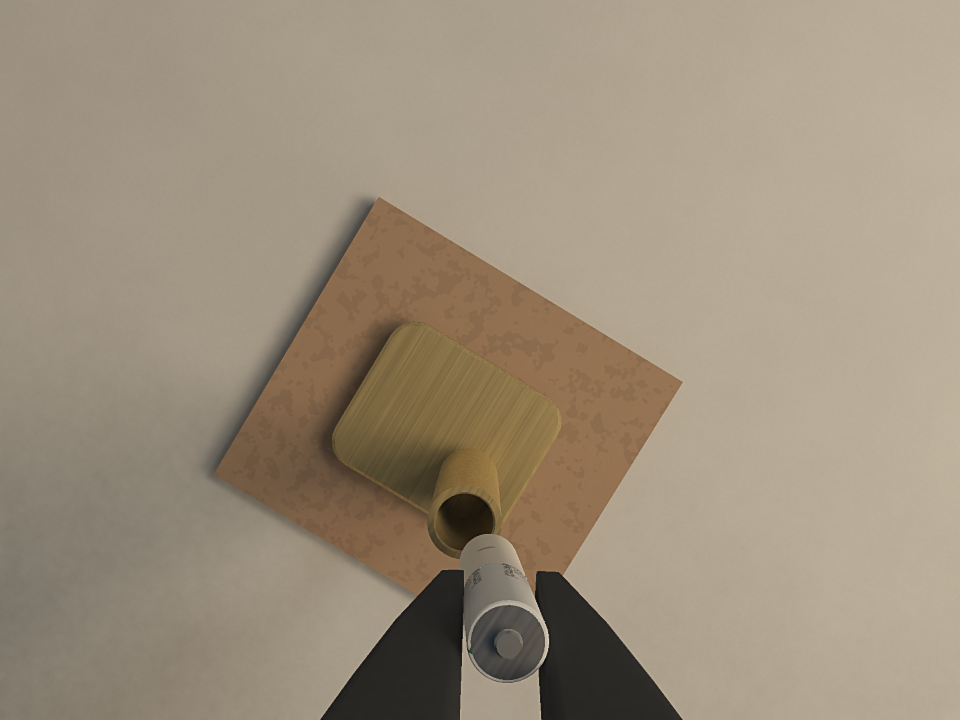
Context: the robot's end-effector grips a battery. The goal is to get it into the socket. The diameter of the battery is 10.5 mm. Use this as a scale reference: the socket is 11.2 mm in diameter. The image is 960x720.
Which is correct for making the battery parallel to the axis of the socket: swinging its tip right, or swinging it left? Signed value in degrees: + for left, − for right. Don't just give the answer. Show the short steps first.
Tip at (488, 562)
30 mm back along its center line: (500, 610)
If it were straight, that would be at (490, 624)
The difference has a component of 10.0 px right
At about 6.99 px/mm, that's 10.0 / 6.99 = 1.4 mm
Its tail end leans asin(1.4 / 30) = 3° that way, so its tip points left
So: -3
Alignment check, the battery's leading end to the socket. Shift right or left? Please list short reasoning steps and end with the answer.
Tip at (488, 562), socket at (464, 522)
Gap along the axis ≈ 10.8 mm
Pushed straight in, it lands at (488, 546)
Its miss has a component of 23.8 px right
Scale that way ≈ 5.22 px/mm
Offset = 23.8 / 5.22 = 4.6 mm
So: Left
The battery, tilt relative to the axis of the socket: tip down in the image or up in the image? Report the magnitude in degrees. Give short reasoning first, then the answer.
Tip at (488, 562)
30 mm back along its center line: (500, 610)
If it were straight, that would be at (490, 624)
The difference has a component of 13.1 px up in the image
At about 6.87 px/mm, that's 13.1 / 6.87 = 1.9 mm
Its tail end leans asin(1.9 / 30) = 4° that way, so its tip points down in the image
So: 4° down
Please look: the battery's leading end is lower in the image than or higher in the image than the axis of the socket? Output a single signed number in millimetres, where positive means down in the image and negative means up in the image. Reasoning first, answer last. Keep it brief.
Tip at (488, 562), socket at (464, 522)
Gap along the axis ≈ 10.8 mm
Pushed straight in, it lands at (488, 546)
Its miss has a component of 23.6 px down in the image
Scale that way ≈ 5.16 px/mm
Offset = 23.6 / 5.16 = 4.6 mm
So: +4.6
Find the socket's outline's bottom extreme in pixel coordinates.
(464, 551)
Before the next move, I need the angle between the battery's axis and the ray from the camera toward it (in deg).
13
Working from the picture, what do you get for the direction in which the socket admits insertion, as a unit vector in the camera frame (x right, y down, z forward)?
[0.00, -0.05, 1.00]
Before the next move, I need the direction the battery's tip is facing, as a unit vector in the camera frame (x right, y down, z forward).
[-0.04, 0.01, 1.00]
